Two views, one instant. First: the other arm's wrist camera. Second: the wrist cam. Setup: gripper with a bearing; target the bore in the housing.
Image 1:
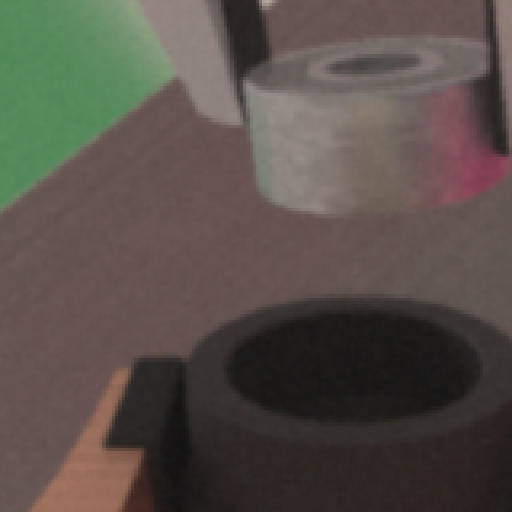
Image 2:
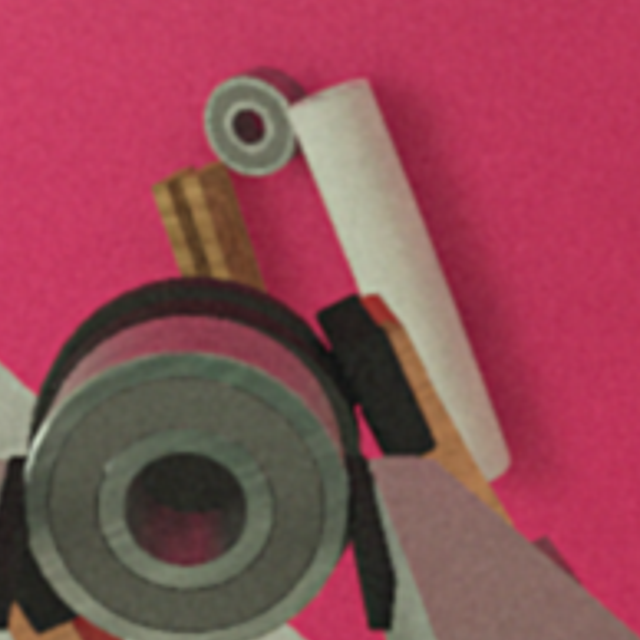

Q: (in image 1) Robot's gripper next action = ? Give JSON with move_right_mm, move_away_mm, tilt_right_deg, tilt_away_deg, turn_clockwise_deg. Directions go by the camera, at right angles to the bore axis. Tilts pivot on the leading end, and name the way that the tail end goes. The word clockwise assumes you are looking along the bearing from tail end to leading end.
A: {"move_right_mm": -3.4, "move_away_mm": -7.8, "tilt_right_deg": 5, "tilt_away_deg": 3, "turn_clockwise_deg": 0}
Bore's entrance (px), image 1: (355, 358)
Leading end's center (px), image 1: (384, 170)
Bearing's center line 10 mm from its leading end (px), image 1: (376, 85)
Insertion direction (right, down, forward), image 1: [0.00, 0.93, 0.37]
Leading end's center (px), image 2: (191, 461)
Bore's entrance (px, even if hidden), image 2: (195, 483)
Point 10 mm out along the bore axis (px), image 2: (196, 510)
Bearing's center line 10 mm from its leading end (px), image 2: (186, 500)
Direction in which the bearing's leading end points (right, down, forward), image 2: [0.04, -0.26, 0.96]
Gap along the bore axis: 20.6 mm
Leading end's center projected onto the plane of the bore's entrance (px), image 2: (191, 412)
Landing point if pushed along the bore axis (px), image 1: (384, 331)
